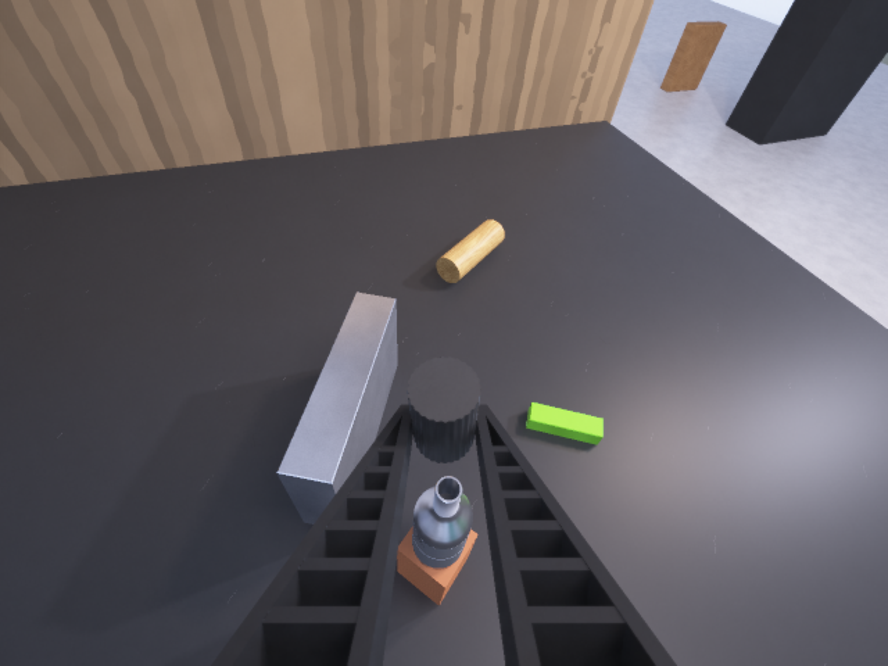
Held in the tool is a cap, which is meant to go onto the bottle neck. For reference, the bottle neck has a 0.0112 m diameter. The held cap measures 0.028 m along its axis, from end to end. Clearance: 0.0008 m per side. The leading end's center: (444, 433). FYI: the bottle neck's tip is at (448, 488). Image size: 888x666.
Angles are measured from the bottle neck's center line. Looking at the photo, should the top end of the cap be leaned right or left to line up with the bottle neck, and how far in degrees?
Right, 3°
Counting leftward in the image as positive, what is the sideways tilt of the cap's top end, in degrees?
3°
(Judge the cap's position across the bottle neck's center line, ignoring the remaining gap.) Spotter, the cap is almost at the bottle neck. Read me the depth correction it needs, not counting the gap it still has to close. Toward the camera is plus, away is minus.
-8 mm
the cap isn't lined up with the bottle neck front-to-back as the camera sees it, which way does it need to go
back, away from the camera
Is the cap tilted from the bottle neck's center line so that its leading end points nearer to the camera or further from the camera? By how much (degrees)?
5° further
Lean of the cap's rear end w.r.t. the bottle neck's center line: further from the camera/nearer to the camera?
nearer
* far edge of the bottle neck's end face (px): (451, 475)
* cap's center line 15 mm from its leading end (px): (444, 411)
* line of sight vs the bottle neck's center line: 21°
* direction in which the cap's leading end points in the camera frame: [0.00, 0.59, 0.81]
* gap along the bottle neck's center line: 60 mm
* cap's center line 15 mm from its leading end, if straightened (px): (448, 406)
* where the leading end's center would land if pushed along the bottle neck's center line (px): (433, 505)
